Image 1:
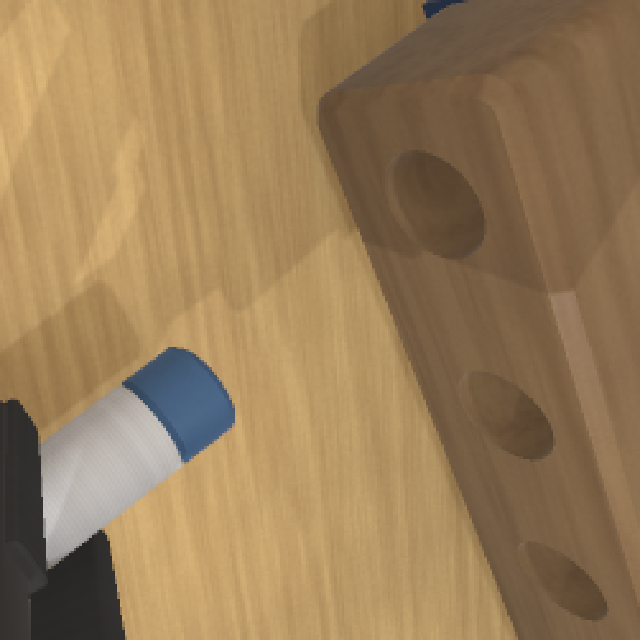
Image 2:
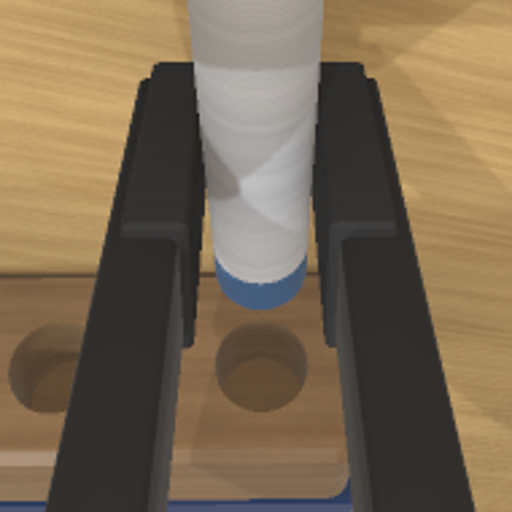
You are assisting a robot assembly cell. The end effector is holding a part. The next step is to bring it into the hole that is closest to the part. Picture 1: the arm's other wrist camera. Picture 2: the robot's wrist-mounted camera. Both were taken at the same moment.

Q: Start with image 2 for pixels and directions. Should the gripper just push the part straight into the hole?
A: Yes. It's lined up and straight, so push it straight in.
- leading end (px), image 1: (205, 383)
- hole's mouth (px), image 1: (432, 206)
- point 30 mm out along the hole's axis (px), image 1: (266, 331)
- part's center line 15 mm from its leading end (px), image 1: (116, 451)
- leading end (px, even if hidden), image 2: (261, 269)
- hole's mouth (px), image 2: (261, 364)
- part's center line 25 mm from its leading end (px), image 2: (259, 181)
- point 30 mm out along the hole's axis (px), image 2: (261, 295)
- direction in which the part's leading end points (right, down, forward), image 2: [0.00, 0.64, 0.77]
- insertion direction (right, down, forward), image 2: [-0.01, 0.64, 0.77]
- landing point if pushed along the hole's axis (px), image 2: (260, 371)
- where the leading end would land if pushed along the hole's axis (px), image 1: (439, 207)
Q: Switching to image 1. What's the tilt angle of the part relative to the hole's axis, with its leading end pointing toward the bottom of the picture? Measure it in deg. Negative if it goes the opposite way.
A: -0.4
